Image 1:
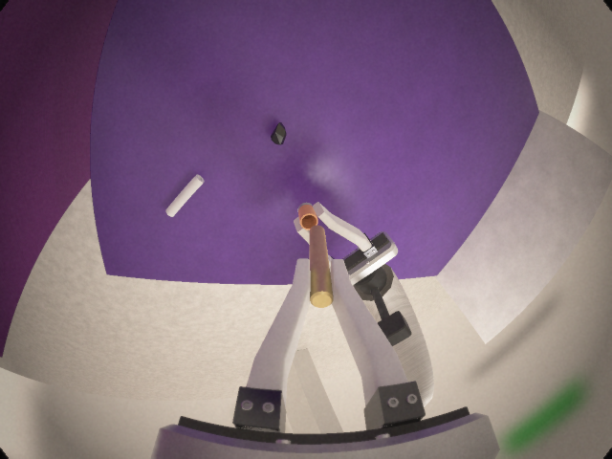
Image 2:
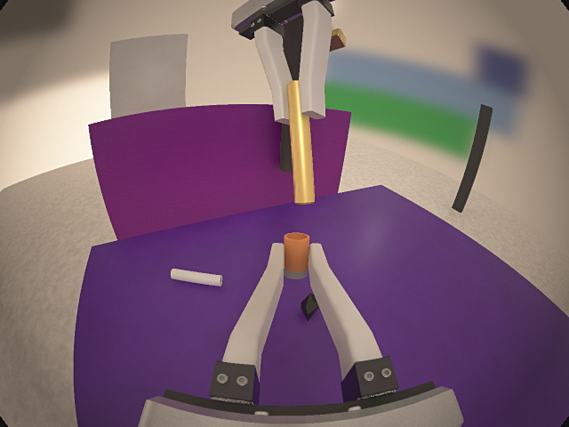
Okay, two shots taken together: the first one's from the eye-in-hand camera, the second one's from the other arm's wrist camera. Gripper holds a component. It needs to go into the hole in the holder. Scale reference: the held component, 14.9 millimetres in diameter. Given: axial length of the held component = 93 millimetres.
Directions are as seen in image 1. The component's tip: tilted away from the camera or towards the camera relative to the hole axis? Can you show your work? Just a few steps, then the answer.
If it were straight, the component would be seen about 30° from end-on
It's seen about 28° from end-on
Its tail end leans 30 - 28 = 2° towards the camera, so its tip points away from the camera
=> away
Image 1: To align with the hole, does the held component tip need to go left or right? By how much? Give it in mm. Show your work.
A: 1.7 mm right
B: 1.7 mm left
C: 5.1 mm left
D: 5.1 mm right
Tip at (316, 231), hole at (309, 222)
Gap along the axis ≈ 25.3 mm
Pushed straight in, it lands at (313, 220)
Its miss has a component of 4.8 px right
Scale that way ≈ 0.95 px/mm
Offset = 4.8 / 0.95 = 5.1 mm
=> C
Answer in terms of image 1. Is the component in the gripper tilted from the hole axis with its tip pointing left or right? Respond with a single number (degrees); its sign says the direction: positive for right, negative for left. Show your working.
Tip at (316, 231)
50 mm back along its center line: (319, 261)
If it were straight, that would be at (326, 261)
The difference has a component of 6.6 px left
At about 1.29 px/mm, that's 6.6 / 1.29 = 5.1 mm
Its tail end leans asin(5.1 / 50) = 6° that way, so its tip points right
=> 6
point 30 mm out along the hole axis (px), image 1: (312, 235)
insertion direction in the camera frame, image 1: [-0.10, -0.47, 0.88]
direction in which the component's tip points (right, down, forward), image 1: [0.01, -0.46, 0.89]
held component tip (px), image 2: (304, 203)
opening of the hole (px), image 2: (296, 236)
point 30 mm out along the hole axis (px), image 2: (298, 196)
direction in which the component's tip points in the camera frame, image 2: [0.06, 0.99, 0.13]
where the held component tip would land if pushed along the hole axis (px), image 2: (303, 236)
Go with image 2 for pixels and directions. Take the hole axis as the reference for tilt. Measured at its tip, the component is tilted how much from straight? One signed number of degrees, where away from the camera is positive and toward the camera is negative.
-4°
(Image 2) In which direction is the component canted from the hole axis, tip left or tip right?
right
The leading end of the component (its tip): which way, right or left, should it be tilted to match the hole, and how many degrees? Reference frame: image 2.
Left, 5°
